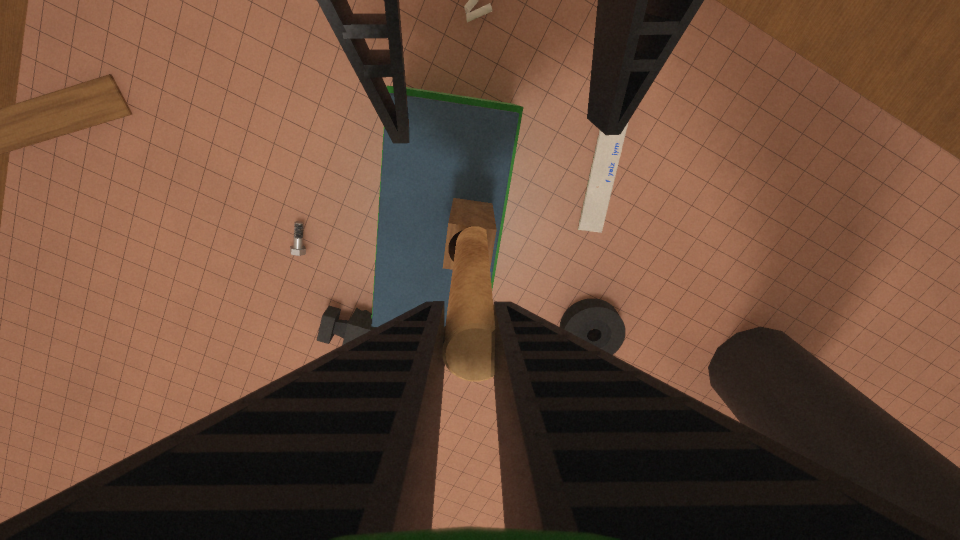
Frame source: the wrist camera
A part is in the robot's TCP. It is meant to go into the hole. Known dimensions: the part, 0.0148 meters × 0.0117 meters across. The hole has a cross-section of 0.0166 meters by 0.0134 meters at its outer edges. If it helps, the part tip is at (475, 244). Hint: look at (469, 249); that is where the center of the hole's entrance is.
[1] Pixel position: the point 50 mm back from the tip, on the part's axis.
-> (475, 295)
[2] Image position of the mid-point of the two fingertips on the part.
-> (468, 331)
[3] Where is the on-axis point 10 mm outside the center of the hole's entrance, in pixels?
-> (468, 258)
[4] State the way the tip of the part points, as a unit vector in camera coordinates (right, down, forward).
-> [-0.01, -0.35, 0.94]
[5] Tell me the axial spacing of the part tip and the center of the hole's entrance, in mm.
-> 2.3 mm
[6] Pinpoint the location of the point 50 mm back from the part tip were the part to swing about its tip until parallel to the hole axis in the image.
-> (475, 299)
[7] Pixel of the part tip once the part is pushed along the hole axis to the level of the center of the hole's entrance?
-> (475, 242)
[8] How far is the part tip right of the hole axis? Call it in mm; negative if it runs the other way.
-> 2.3
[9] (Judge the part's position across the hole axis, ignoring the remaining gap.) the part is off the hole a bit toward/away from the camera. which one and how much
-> toward, 3.0 mm
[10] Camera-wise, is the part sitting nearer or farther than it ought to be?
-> nearer
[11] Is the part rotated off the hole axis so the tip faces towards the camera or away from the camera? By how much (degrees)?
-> away, 1°
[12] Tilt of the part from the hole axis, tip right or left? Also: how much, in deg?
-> 0°
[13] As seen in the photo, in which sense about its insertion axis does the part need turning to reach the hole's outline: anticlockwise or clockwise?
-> clockwise
